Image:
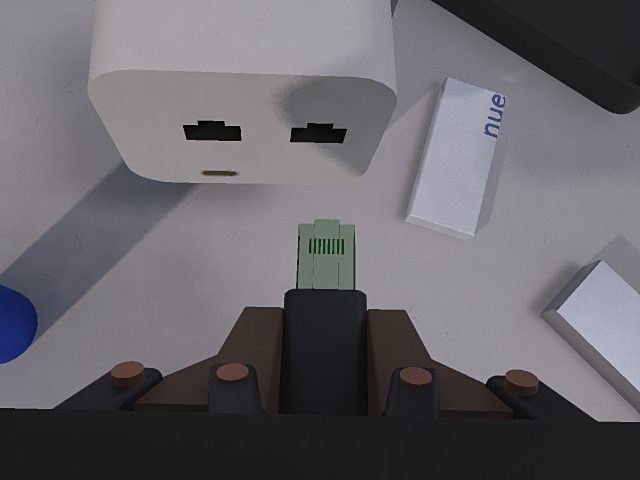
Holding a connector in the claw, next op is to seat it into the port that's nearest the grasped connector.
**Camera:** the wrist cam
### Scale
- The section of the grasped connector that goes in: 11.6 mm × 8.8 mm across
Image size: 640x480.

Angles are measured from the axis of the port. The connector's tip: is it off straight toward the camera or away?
Away, by 8°.

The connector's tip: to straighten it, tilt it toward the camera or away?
Toward, by 8°.

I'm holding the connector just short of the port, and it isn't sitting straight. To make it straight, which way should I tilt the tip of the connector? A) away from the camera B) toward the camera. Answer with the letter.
B

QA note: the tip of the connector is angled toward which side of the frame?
Right

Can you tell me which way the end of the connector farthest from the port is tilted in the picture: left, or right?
Left

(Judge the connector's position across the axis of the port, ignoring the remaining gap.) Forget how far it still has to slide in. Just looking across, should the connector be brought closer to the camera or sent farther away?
farther away

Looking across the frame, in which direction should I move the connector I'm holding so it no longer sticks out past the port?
To the left.

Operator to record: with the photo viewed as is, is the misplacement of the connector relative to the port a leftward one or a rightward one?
Rightward

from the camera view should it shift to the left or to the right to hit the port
to the left

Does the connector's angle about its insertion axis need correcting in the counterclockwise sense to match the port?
No.

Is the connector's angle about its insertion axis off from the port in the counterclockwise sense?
Yes.
